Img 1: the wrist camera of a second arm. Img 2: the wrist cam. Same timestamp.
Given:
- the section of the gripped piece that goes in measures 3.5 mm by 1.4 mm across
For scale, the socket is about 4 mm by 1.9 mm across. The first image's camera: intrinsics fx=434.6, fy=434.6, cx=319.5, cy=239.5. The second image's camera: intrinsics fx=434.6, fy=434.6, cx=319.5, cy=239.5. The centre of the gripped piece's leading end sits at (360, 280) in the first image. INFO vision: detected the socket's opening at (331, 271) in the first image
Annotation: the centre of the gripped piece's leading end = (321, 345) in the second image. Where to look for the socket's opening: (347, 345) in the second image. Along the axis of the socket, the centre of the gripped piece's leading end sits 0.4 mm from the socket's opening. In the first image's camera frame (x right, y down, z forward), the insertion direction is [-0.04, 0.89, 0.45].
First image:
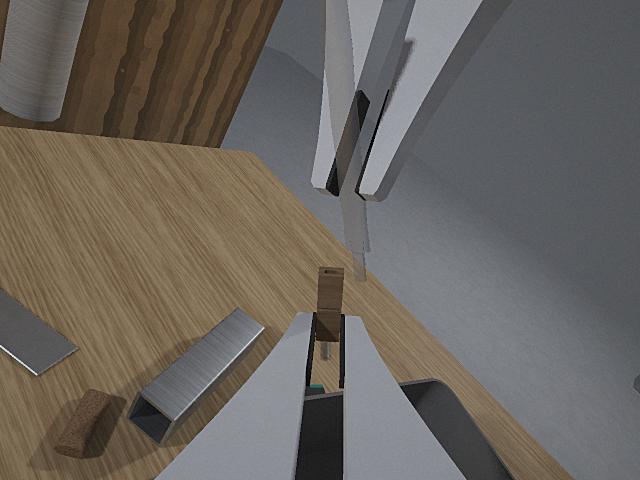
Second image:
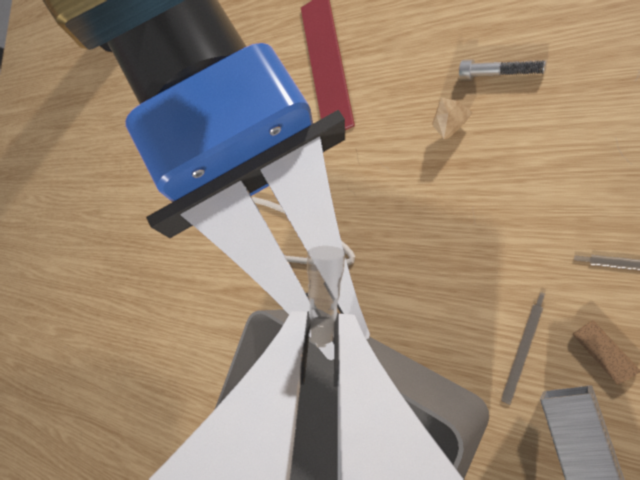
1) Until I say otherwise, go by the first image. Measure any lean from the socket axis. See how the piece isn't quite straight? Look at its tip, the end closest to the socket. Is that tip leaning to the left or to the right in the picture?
Right
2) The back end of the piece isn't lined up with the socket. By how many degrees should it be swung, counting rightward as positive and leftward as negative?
+10°
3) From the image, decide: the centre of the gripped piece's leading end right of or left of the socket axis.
right
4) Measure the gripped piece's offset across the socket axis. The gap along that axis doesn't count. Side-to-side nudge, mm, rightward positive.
-8 mm
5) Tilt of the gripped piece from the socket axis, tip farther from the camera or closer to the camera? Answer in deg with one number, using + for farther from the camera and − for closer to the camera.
1
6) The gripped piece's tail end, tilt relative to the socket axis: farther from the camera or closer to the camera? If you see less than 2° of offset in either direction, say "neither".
neither
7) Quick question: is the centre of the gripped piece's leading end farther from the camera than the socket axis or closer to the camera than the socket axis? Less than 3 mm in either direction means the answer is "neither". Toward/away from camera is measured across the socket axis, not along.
closer
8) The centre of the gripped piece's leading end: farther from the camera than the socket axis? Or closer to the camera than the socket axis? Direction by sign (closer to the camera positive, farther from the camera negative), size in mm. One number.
4
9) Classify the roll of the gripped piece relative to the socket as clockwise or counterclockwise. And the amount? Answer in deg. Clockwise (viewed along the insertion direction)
30° clockwise
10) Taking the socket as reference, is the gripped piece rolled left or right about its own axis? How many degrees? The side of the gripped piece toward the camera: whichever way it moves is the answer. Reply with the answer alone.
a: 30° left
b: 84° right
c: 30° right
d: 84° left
a
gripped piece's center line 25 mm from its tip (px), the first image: (352, 195)
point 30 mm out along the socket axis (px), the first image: (337, 169)
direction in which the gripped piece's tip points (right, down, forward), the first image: [0.13, 0.88, 0.46]
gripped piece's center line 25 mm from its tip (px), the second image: (322, 328)
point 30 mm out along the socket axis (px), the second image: (340, 334)
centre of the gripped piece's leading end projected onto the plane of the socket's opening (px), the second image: (321, 345)
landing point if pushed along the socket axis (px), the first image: (360, 281)
